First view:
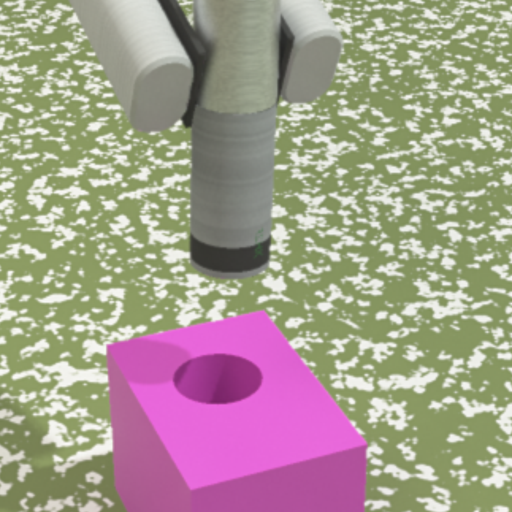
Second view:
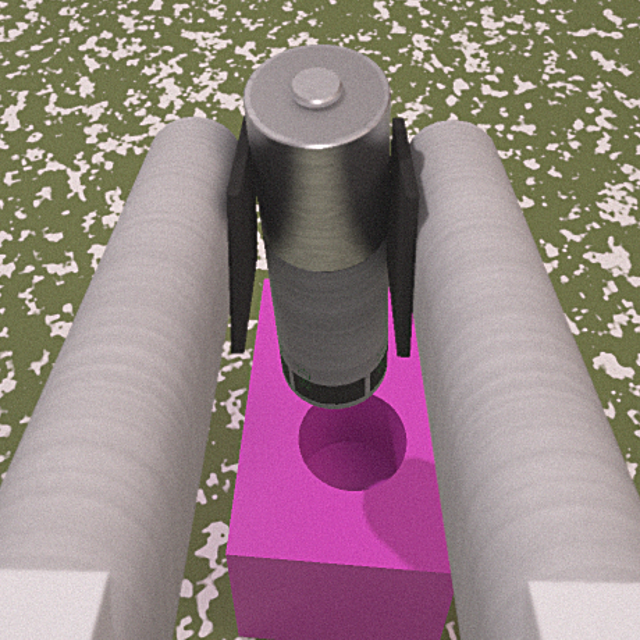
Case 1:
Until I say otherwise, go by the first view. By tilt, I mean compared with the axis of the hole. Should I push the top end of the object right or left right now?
Left

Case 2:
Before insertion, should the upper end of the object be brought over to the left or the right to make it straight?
left

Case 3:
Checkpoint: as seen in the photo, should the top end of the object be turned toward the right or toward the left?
left

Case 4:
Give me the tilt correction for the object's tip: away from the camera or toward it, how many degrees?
Away from the camera, 3°

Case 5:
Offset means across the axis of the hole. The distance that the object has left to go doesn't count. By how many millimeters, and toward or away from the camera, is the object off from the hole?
2.8 mm away from the camera.

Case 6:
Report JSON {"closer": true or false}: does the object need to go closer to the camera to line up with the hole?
{"closer": true}

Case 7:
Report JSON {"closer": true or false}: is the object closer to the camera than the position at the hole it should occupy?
{"closer": false}

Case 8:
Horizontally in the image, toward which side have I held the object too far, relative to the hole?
The right.

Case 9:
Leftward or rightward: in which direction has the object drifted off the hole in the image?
Rightward
